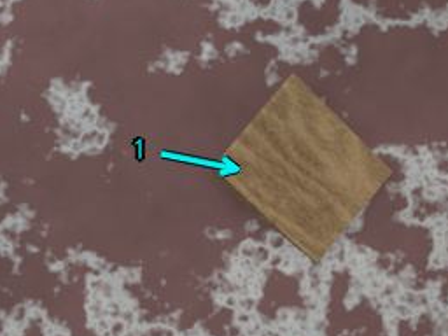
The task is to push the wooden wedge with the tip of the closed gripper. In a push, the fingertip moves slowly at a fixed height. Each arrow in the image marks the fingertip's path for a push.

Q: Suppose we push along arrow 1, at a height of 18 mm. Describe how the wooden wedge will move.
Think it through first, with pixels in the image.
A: The push goes from [162, 154] to [236, 169].
In the image, it goes mostly right.
The center of mass is at [289, 159].
The push's line passes below the center of mass.
Pushing right, below the center of mass, turns it counterclockwise.
Answer: It slides, and turns counterclockwise by about 10° (seen from above).
